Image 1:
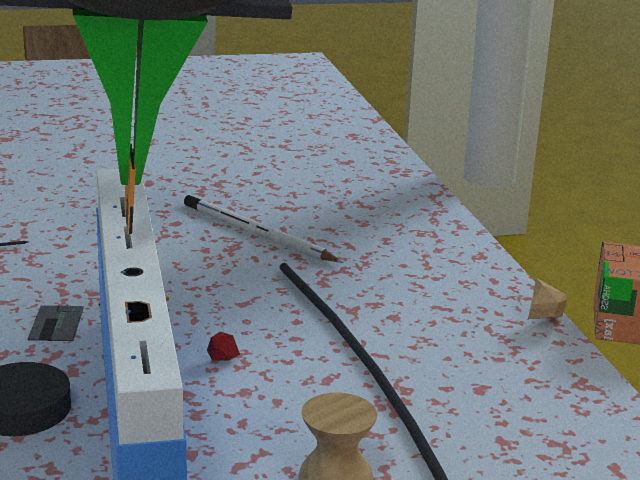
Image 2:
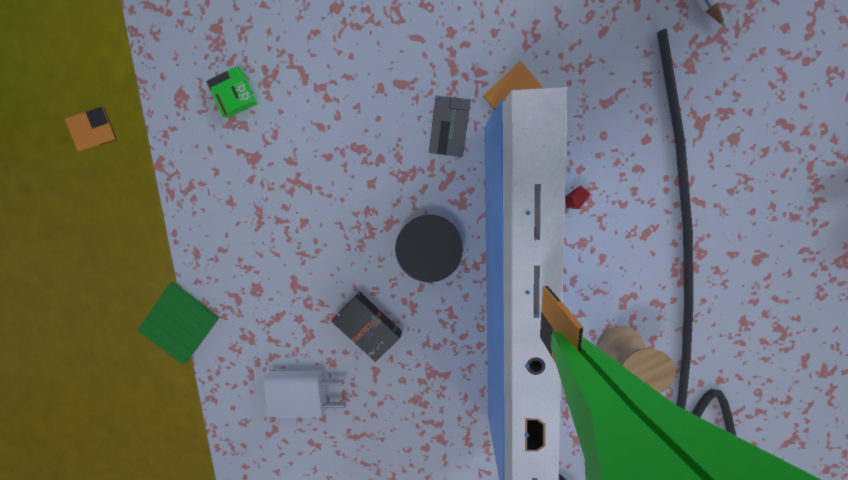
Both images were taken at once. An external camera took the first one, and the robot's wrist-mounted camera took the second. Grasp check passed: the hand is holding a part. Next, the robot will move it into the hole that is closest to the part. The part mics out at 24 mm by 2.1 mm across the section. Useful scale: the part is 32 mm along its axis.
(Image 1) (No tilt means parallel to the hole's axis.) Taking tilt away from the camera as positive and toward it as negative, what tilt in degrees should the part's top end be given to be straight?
+8°
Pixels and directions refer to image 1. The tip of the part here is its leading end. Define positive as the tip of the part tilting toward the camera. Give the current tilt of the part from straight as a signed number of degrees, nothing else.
-8
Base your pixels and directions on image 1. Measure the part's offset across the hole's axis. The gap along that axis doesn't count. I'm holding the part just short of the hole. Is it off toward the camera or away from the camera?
It's off toward the camera.
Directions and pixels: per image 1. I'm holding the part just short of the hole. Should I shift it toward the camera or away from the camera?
I should shift it away from the camera.
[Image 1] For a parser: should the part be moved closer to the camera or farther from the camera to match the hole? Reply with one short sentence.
It should be moved farther from the camera.
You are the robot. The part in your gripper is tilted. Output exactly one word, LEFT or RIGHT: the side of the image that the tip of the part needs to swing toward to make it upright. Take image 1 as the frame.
RIGHT
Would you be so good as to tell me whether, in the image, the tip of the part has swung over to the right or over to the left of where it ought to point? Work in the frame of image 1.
It has swung 4° over to the left.
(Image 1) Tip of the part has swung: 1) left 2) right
1
